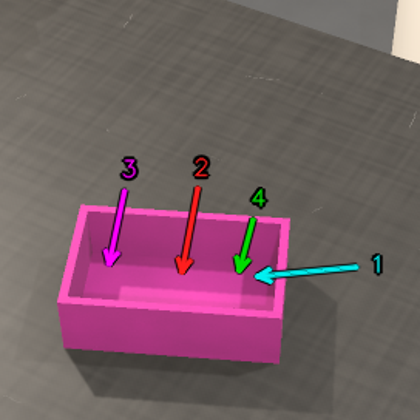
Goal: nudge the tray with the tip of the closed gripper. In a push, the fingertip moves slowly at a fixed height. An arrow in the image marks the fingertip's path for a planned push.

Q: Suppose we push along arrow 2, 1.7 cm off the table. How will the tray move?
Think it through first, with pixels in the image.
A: The push goes from (197, 188) to (181, 271).
In the image, it goes mostly down.
The center of mass is at (178, 288). Projected to the push's height, it's at (178, 281).
The push's line passes through the center of mass.
Pushing down, through the center of mass, slides it with almost no turn.
Answer: It slides along with almost no turn.
